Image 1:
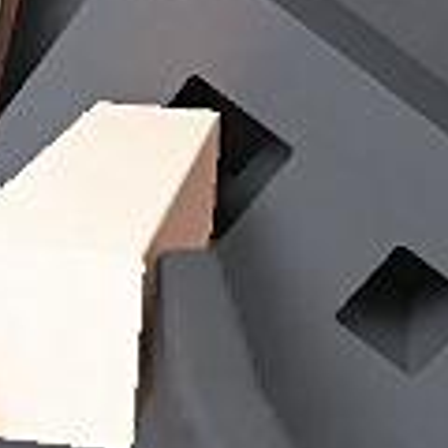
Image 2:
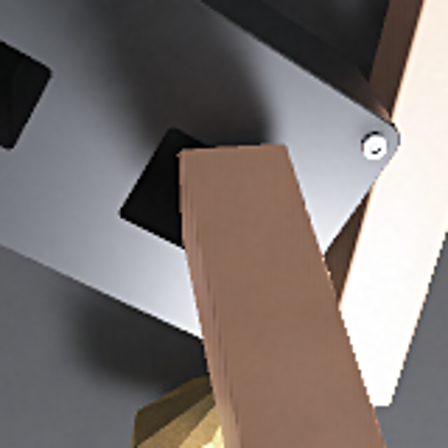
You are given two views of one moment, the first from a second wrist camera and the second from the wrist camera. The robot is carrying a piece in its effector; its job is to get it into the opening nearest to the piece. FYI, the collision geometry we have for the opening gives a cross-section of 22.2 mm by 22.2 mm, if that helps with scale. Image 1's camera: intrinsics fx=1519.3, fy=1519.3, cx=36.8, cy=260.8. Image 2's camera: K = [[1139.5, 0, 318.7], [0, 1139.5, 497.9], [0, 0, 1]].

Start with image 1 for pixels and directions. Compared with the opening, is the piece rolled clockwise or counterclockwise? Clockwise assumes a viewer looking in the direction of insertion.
counterclockwise
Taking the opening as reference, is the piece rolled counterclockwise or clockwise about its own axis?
counterclockwise
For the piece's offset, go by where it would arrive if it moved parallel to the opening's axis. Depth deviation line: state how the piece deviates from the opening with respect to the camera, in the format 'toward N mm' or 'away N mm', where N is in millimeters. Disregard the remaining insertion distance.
away 4.0 mm
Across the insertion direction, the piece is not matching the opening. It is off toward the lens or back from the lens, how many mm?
Back from the lens, 4.0 mm.
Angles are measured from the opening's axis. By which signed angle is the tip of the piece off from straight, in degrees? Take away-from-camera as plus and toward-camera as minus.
+7°
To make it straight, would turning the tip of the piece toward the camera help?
Yes
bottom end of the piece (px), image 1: (153, 169)
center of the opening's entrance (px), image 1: (205, 159)
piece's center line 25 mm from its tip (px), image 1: (134, 198)
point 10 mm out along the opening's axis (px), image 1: (199, 177)
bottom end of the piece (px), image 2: (233, 194)
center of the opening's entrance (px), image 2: (190, 196)
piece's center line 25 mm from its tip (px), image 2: (252, 267)
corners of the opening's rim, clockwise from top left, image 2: (170, 124), (263, 177), (207, 261), (116, 215)
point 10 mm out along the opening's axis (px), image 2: (196, 218)
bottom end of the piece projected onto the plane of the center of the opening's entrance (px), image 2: (230, 186)
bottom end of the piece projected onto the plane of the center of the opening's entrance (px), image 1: (155, 163)
